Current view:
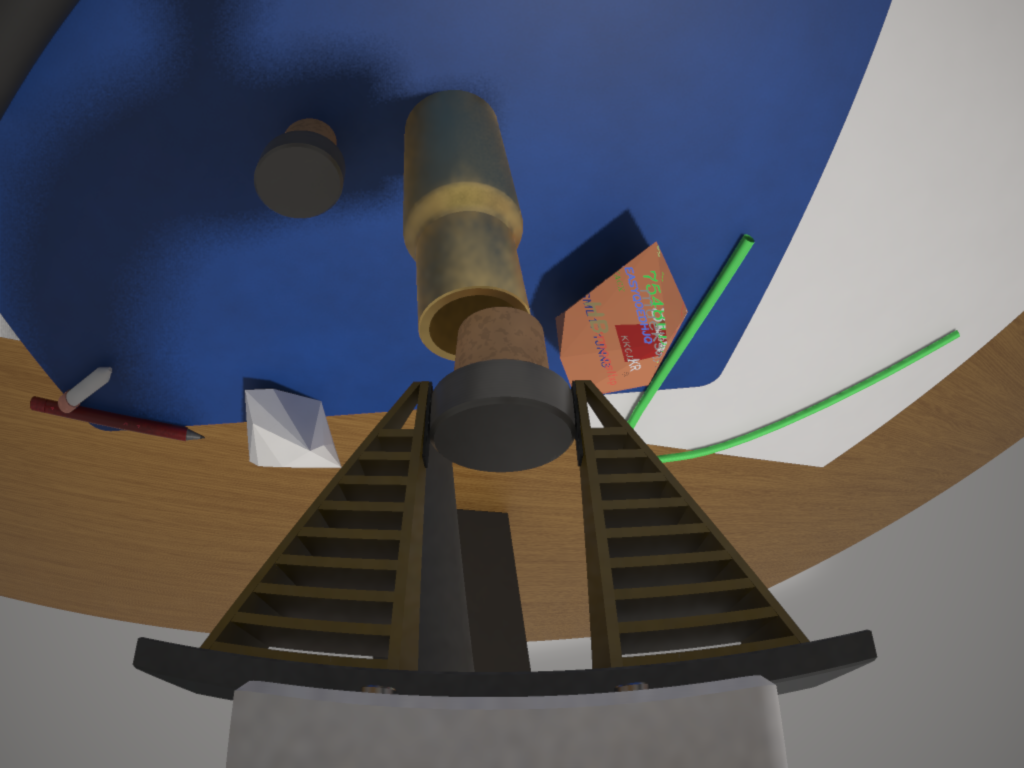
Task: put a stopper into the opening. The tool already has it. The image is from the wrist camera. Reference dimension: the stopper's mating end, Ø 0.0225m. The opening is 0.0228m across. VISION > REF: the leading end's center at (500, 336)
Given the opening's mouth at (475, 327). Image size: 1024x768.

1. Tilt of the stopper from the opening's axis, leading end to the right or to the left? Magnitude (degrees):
6.1° right

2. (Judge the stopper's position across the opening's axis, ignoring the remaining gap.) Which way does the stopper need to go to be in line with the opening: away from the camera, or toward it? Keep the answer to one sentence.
It needs to go toward the camera.

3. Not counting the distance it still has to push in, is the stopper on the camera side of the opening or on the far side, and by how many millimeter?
On the far side, 0.9 mm.

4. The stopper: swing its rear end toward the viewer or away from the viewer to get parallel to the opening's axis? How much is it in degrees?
0.0°
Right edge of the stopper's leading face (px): (543, 333)
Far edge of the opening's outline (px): (480, 356)
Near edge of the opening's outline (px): (469, 295)
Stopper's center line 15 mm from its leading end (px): (501, 386)
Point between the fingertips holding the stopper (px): (502, 386)
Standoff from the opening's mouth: 3.1 mm
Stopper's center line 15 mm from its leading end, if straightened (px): (508, 385)
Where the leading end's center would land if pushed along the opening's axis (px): (499, 326)
